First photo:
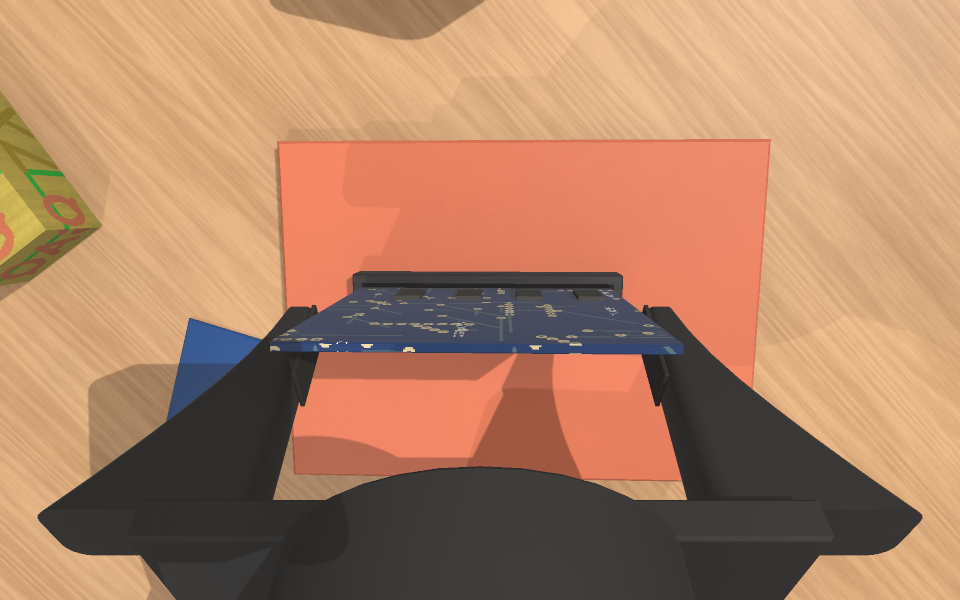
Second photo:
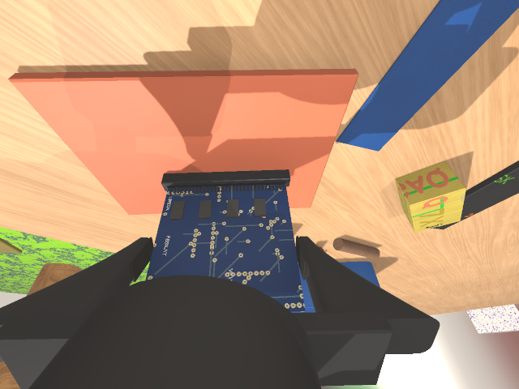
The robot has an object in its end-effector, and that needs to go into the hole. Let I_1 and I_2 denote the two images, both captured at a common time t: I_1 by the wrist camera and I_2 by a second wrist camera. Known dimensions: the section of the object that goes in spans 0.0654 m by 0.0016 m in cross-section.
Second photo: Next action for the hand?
It's lined up and straight, so slide it straight in.
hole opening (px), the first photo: (486, 289)
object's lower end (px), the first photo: (485, 291)
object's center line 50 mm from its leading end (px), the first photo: (477, 330)
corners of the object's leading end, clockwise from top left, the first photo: (365, 287), (606, 288), (605, 294), (365, 293)
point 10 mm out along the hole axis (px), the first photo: (485, 294)
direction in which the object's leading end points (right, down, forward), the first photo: [0.03, -0.16, 0.99]
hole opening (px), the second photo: (227, 185)
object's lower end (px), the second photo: (227, 186)
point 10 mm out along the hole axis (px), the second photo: (226, 199)
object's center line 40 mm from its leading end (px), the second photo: (224, 256)
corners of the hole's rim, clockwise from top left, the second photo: (166, 185), (286, 181), (285, 184), (168, 189)
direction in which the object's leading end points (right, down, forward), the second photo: [-0.05, -0.81, 0.59]
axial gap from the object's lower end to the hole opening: 1.4 mm
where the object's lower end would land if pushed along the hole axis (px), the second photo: (227, 184)
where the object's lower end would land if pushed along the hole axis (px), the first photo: (485, 290)
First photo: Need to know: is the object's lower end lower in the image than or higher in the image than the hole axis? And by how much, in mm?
lower, 0.3 mm
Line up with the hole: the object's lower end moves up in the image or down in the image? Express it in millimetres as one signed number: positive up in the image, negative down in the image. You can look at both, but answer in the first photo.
0.3
